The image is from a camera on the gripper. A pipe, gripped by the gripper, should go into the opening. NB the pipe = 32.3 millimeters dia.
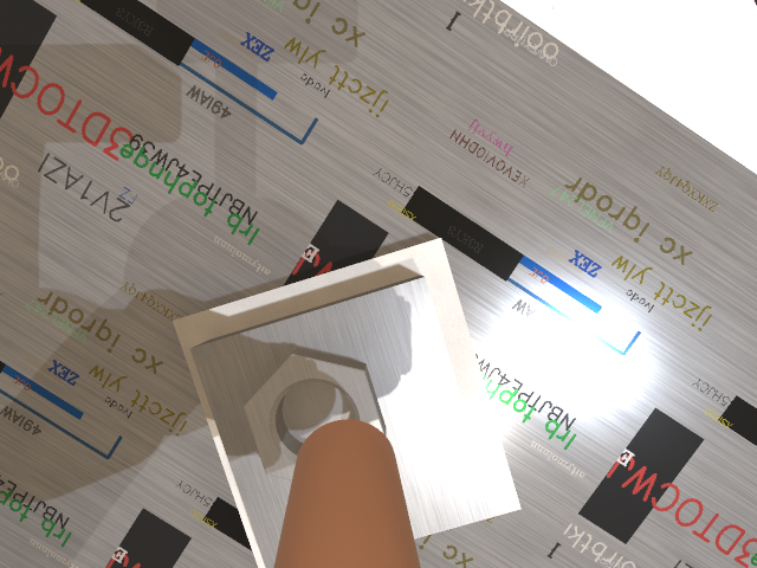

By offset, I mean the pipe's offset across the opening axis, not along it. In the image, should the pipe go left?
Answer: Yes
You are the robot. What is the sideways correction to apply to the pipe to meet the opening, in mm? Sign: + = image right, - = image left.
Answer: -15 mm
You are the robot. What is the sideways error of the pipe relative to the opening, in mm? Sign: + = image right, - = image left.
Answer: +15 mm
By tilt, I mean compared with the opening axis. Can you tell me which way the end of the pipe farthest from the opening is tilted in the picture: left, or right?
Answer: Right
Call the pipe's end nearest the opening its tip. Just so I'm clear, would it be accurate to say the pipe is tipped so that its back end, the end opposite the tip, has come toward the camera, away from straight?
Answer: No
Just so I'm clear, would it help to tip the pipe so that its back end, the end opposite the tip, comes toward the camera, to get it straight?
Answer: Yes
